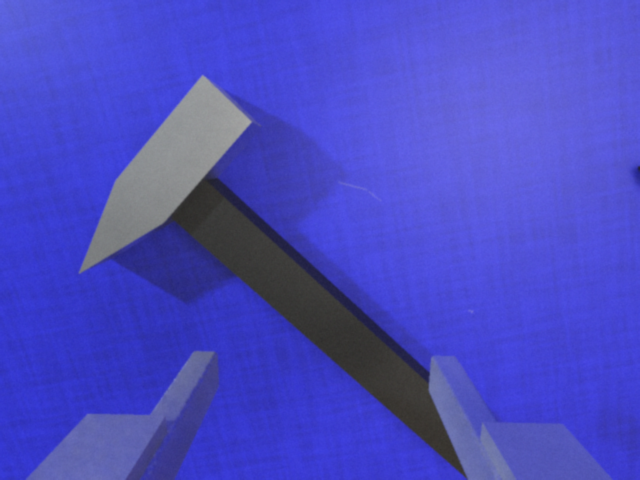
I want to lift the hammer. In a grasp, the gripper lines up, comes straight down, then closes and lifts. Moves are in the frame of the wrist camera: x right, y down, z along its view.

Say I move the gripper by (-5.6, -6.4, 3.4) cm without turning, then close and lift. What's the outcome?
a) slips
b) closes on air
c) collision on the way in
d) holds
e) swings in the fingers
d

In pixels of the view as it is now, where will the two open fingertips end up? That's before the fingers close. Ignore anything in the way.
(110, 193) and (275, 195)

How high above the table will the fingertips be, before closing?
1.2 cm

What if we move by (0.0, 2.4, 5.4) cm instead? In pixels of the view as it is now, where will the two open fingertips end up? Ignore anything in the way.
(248, 379) and (397, 382)

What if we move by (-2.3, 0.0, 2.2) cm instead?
(175, 350) and (354, 353)

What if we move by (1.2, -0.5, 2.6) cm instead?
(265, 336) and (440, 339)

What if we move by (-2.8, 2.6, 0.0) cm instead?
(139, 444) and (348, 448)

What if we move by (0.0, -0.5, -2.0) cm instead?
(201, 373) and (448, 378)

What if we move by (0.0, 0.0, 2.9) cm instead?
(237, 345) and (409, 348)

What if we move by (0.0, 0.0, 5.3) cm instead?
(248, 331) and (397, 333)
